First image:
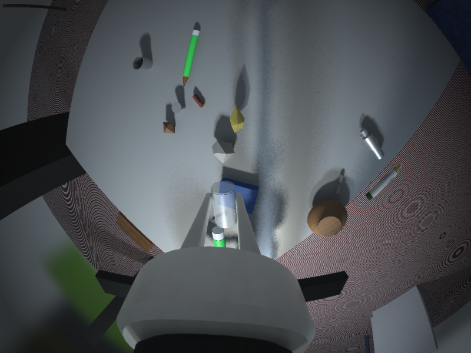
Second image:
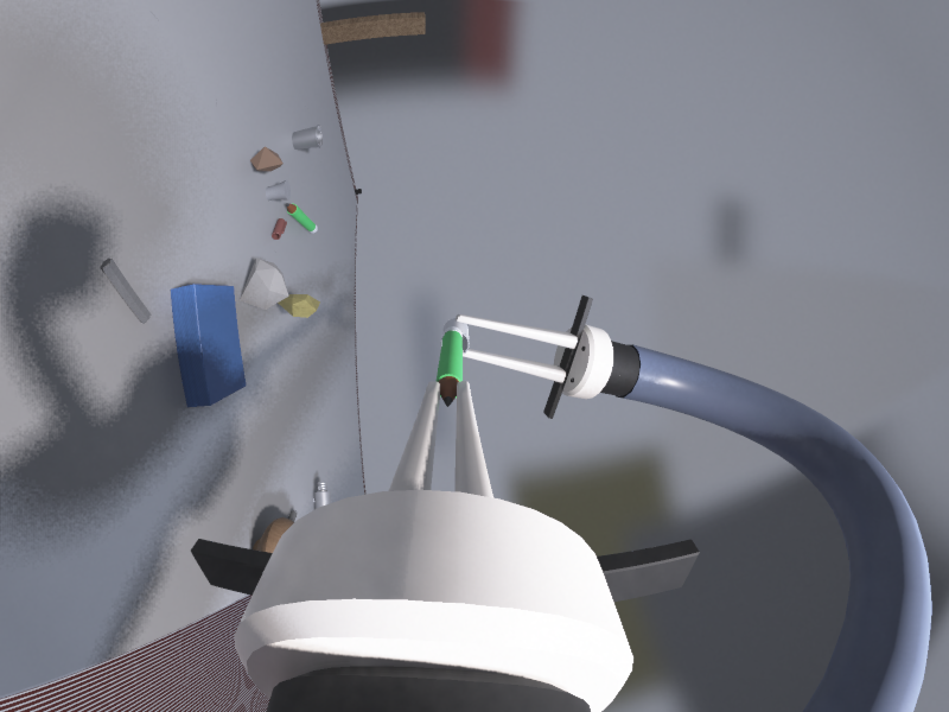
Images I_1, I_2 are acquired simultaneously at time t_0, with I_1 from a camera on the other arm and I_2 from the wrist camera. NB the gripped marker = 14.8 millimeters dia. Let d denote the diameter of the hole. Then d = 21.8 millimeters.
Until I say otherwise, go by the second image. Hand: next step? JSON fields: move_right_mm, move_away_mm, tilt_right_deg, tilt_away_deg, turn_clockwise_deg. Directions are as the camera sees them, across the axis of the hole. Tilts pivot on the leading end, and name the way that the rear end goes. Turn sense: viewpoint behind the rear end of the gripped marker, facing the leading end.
{"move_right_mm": 2.3, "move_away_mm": 12.3, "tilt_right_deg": 0, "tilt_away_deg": 0, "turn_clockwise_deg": 0}
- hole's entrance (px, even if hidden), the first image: (226, 221)
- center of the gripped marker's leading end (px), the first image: (217, 229)
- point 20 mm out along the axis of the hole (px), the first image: (227, 233)
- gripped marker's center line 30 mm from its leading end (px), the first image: (220, 245)
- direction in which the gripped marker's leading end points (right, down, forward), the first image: [-0.05, -0.88, -0.48]
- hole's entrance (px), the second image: (455, 344)
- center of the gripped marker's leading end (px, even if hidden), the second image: (452, 335)
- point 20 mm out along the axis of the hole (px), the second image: (454, 351)
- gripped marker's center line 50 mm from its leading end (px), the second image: (451, 355)
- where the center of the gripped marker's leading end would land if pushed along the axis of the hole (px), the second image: (453, 329)
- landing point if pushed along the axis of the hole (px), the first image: (216, 219)
